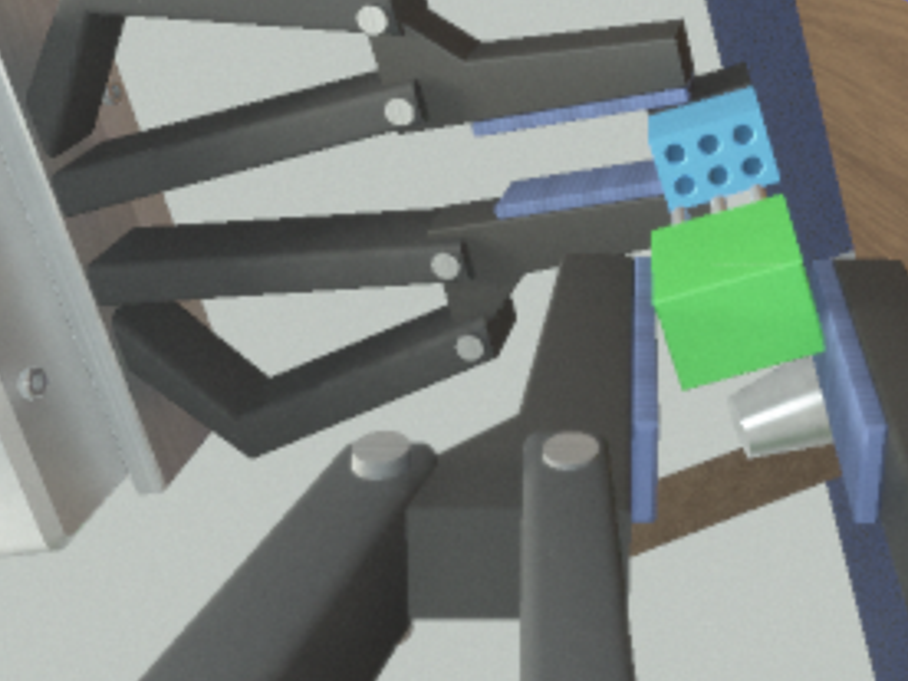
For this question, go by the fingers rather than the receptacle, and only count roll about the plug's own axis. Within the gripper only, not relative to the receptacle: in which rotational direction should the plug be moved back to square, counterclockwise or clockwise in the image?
Clockwise
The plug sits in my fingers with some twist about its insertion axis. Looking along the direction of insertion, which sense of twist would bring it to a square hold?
Clockwise
